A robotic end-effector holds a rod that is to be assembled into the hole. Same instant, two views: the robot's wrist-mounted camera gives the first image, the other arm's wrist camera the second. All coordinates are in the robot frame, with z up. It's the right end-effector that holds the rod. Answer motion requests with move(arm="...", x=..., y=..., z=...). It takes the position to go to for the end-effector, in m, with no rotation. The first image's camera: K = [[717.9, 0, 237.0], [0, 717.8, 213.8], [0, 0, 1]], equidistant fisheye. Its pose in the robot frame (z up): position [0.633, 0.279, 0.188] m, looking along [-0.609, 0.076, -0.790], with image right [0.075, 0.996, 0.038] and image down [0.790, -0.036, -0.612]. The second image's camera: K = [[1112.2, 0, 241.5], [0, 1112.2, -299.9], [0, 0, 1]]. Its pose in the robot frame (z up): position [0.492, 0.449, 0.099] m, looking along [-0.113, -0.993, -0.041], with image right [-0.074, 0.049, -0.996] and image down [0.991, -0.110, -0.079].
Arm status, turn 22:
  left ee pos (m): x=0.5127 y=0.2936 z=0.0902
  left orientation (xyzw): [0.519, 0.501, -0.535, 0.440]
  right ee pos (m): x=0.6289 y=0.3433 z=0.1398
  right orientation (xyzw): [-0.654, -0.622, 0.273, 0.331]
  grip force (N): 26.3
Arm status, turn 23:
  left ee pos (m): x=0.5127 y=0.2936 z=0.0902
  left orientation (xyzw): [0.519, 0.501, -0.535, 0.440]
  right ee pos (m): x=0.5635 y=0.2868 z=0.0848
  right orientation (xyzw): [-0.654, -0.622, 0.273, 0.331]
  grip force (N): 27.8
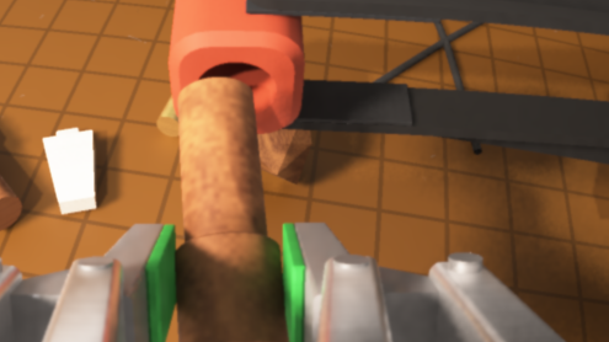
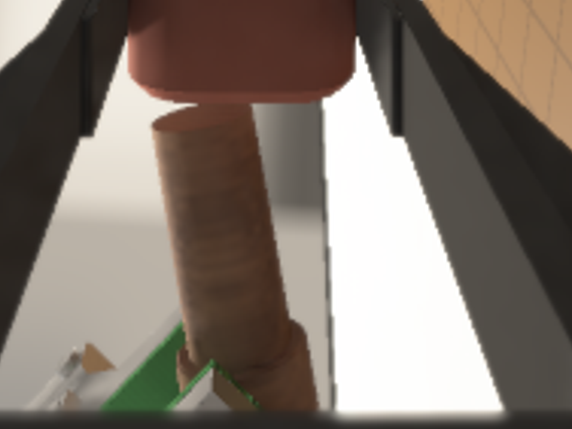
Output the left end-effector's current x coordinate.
0.5127
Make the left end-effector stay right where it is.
move(arm="left", x=0.5127, y=0.2936, z=0.0902)
